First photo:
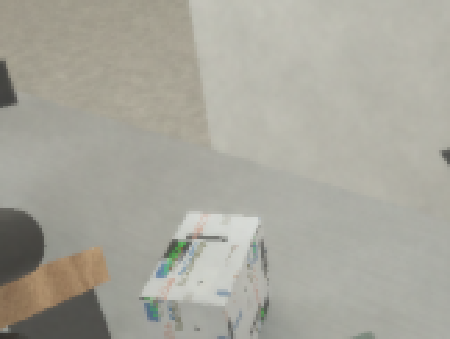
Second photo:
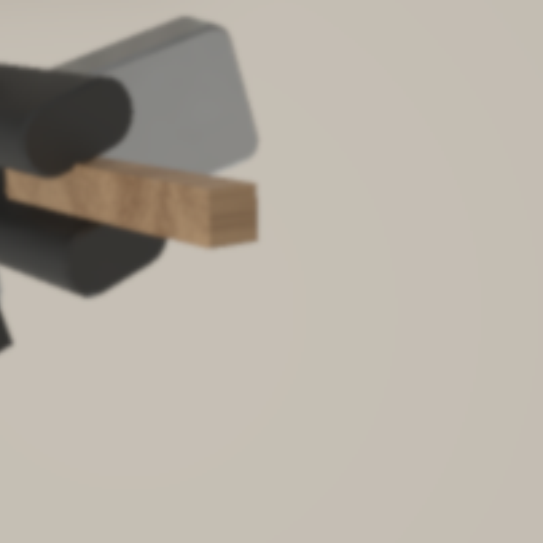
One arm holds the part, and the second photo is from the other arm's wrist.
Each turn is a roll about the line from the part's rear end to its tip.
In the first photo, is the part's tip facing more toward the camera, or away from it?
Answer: Away

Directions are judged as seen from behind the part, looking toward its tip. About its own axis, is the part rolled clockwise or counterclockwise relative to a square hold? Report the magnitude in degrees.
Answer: 19° counterclockwise
